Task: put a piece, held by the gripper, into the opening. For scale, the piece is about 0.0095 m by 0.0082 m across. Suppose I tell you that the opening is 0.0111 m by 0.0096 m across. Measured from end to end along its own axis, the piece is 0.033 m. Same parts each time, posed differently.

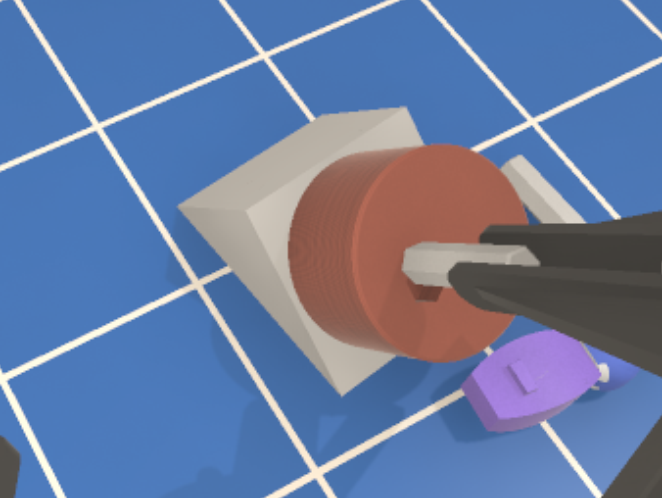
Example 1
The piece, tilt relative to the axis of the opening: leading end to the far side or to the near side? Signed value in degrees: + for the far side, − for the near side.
0
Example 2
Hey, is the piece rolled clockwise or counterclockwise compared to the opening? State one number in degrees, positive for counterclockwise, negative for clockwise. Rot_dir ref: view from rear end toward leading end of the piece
19
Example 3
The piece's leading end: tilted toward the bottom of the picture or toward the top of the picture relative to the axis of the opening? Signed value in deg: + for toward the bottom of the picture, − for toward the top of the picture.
0
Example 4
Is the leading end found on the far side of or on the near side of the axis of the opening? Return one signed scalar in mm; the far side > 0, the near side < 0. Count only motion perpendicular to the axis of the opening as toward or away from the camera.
-3
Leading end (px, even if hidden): (417, 262)

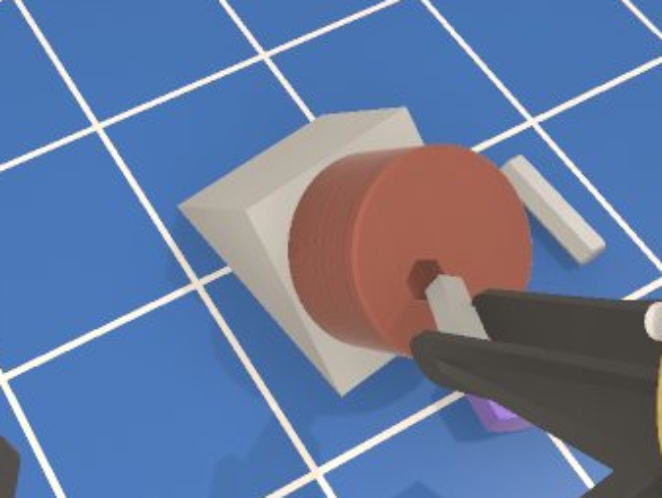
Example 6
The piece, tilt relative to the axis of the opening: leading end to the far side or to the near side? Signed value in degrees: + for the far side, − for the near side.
28
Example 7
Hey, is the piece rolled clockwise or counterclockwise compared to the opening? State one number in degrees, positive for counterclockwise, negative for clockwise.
-3
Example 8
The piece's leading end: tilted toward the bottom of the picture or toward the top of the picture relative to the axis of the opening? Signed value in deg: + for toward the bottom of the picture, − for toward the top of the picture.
-21
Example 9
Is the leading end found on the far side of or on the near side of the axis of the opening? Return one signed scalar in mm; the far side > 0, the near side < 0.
2
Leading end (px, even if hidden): (446, 292)

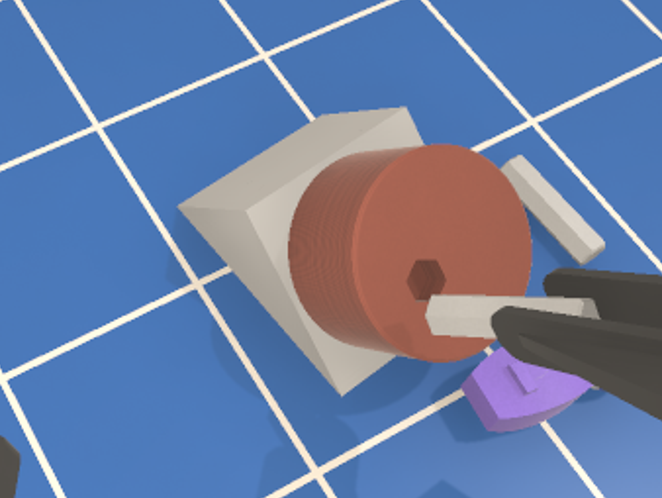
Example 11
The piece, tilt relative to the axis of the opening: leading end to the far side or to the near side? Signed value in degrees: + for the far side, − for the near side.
-18
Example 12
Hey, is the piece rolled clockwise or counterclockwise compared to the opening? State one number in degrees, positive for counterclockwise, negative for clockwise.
0
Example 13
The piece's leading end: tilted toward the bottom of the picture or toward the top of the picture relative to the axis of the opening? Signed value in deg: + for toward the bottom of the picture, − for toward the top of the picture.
4
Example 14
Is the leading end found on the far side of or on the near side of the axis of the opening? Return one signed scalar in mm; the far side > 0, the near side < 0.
-5
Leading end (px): (436, 314)

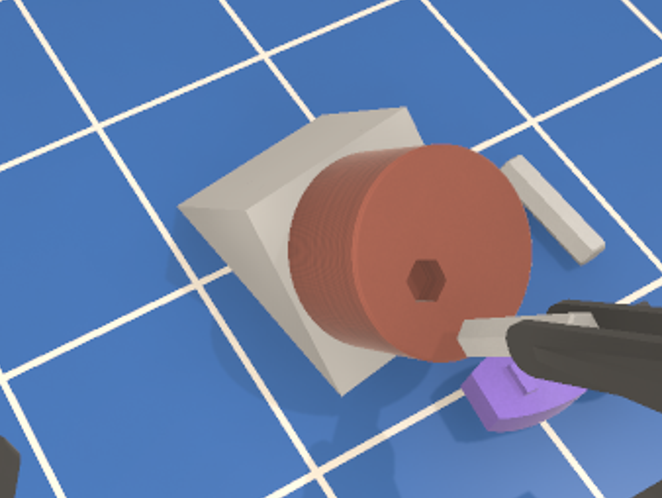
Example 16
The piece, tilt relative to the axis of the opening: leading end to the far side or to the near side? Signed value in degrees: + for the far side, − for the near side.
2
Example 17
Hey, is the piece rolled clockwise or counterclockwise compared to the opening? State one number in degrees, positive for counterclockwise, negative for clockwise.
-1
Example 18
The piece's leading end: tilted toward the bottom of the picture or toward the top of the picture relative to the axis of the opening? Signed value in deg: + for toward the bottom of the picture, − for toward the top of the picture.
7
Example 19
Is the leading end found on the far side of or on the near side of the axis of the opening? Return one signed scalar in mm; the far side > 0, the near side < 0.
10
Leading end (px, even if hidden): (473, 338)

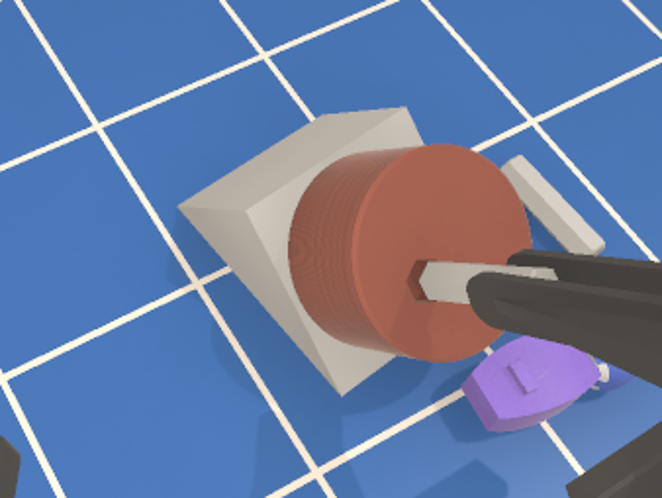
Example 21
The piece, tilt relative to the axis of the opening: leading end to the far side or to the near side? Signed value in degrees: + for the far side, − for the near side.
0
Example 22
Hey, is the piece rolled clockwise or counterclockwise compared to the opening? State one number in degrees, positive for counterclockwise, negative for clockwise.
0
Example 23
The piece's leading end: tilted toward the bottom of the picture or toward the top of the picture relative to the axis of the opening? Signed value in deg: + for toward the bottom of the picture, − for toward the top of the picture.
0
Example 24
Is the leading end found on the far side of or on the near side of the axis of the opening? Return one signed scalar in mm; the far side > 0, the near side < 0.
0
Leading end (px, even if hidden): (435, 280)

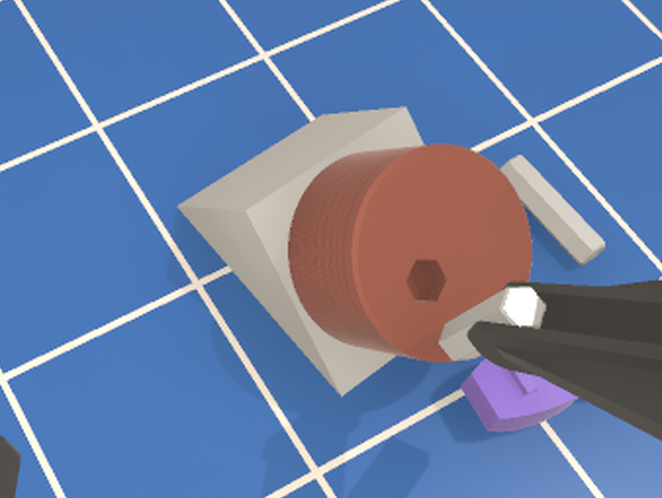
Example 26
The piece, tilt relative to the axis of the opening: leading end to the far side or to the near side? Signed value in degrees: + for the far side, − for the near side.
19
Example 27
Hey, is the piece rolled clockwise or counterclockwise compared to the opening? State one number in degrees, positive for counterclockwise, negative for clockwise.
1
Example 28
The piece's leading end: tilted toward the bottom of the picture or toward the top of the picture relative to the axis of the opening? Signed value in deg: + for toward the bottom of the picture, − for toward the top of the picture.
16
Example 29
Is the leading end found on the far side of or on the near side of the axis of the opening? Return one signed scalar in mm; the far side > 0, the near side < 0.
6
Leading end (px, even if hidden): (458, 341)

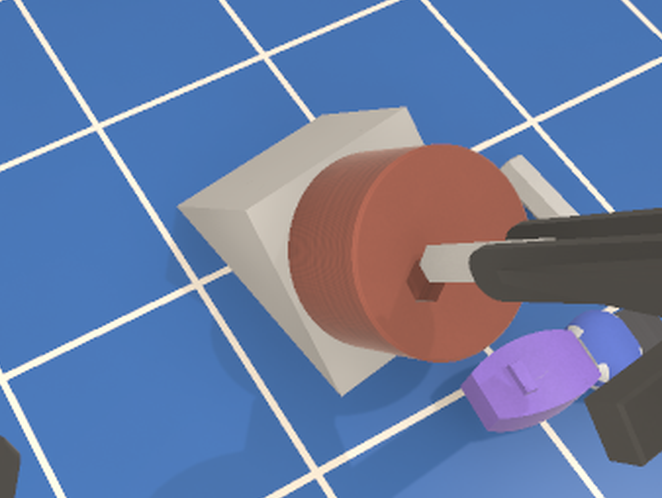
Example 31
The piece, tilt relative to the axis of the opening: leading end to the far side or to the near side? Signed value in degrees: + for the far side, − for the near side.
-1
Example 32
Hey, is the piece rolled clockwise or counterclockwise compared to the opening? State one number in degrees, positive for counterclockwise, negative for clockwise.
2
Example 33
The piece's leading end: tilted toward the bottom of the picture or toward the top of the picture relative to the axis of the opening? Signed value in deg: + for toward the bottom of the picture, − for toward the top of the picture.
4
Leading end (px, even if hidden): (435, 263)

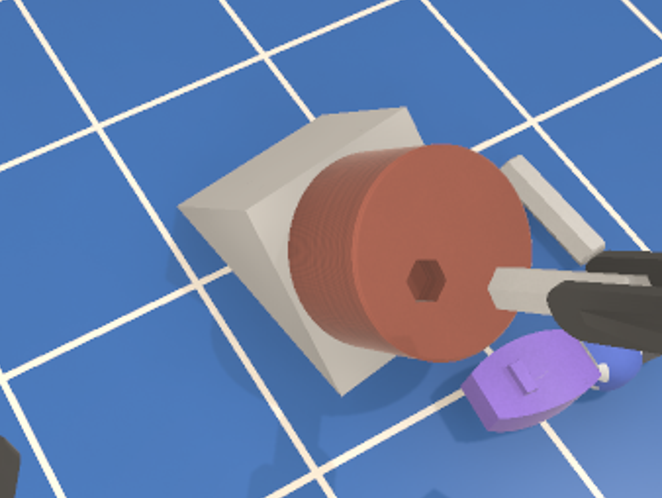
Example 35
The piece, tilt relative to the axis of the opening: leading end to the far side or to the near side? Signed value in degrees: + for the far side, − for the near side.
0
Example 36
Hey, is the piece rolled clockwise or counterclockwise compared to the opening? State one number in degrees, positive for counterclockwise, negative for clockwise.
0
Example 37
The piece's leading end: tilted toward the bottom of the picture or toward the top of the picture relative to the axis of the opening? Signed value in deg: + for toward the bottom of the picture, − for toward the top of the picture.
0
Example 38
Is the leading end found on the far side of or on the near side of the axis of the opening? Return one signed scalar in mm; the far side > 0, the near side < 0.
0
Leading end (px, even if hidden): (504, 287)
